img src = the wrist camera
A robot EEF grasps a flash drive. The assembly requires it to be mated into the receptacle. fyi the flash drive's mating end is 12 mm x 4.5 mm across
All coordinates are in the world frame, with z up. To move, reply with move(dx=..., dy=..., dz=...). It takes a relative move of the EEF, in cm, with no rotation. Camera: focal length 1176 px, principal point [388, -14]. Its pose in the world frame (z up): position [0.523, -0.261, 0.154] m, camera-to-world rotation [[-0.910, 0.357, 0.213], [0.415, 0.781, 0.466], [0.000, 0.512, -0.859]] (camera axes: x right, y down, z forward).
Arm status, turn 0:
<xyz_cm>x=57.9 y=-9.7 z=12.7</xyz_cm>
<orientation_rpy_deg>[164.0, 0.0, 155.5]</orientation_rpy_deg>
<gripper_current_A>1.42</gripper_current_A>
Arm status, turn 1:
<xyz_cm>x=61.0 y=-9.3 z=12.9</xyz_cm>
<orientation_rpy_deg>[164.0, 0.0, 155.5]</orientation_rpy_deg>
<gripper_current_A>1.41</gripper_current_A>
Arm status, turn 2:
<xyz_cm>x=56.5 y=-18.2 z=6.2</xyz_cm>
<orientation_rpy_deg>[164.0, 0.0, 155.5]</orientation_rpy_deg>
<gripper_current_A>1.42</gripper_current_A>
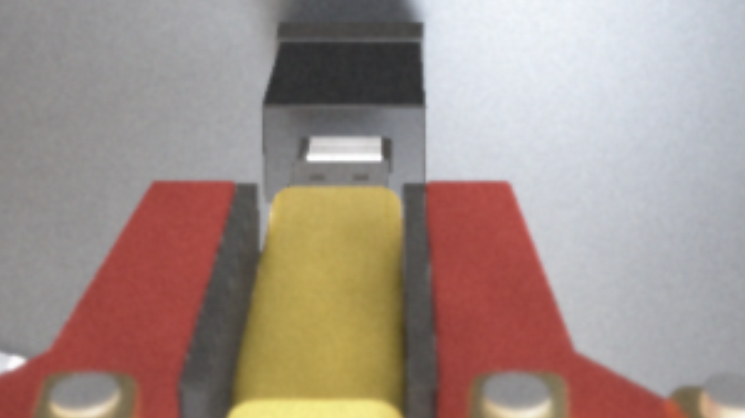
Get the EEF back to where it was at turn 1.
move(dx=4.5, dy=8.9, dz=6.7)

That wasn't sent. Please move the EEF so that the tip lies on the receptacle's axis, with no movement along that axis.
move(dx=0.0, dy=0.0, dz=0.0)

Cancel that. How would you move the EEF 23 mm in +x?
move(dx=2.3, dy=0.0, dz=0.0)
